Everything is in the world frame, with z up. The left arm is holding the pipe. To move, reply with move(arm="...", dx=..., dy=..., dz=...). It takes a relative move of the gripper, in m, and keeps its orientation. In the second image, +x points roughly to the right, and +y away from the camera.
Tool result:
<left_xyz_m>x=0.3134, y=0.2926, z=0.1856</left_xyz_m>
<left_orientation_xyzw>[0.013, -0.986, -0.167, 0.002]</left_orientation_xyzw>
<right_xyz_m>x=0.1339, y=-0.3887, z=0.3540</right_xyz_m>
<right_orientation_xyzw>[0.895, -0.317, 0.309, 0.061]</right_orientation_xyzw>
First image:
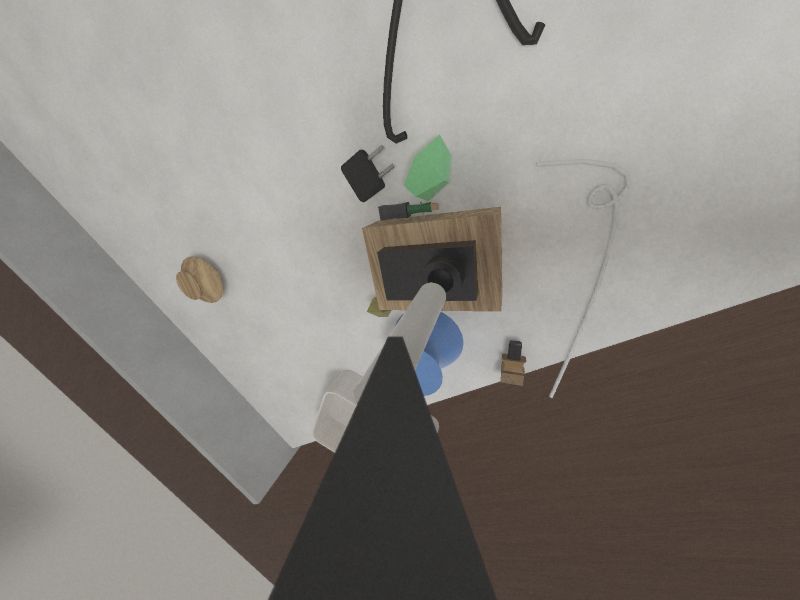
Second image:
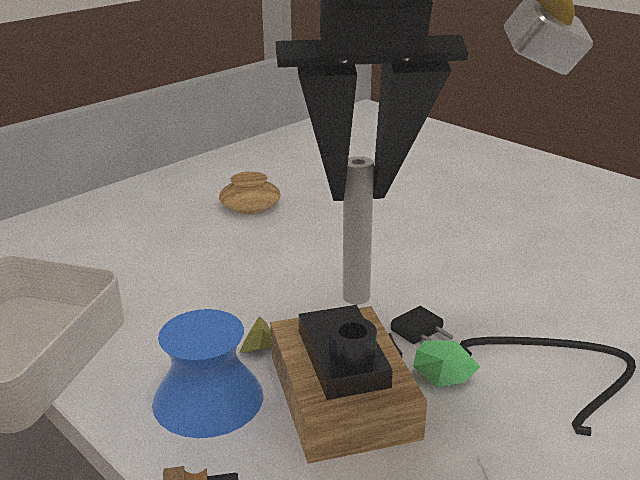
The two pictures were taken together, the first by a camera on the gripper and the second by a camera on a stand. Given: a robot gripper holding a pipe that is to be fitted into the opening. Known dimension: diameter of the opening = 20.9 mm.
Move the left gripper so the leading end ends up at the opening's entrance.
move(arm="left", dx=-0.0021, dy=0.0008, dz=-0.0296)
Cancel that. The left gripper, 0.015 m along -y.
move(arm="left", dx=0.0000, dy=-0.0150, dz=0.0000)
